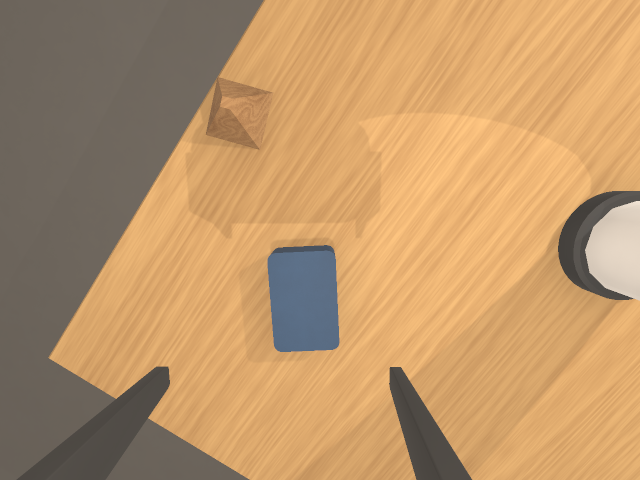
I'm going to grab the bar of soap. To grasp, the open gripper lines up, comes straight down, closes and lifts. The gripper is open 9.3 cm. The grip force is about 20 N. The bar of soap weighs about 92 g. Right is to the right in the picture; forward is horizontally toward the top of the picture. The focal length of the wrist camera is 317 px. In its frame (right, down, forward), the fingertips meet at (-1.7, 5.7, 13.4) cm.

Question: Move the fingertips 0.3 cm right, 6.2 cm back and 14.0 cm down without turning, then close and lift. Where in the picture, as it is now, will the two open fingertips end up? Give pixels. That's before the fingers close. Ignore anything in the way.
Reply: (253, 347) and (358, 347)

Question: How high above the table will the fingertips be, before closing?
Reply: 1.0 cm

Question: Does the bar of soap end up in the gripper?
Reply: No
